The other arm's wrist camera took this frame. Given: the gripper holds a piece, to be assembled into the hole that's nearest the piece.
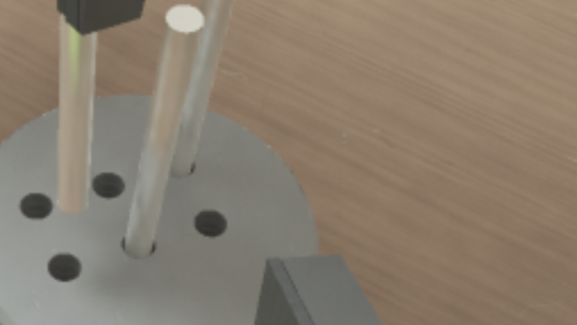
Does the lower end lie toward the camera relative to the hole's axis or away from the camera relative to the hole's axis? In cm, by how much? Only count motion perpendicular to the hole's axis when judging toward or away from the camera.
Toward, 0.05 cm

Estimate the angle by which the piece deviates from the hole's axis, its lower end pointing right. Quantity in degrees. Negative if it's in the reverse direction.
2.7

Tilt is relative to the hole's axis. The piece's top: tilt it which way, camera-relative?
Toward the camera.

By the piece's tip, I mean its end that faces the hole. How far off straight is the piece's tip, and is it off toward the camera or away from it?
12.5°, toward the camera
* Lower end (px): (72, 203)
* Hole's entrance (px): (64, 267)
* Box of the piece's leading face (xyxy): [57, 193, 88, 213]
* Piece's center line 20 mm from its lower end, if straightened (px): (83, 89)
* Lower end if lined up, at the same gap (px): (70, 199)
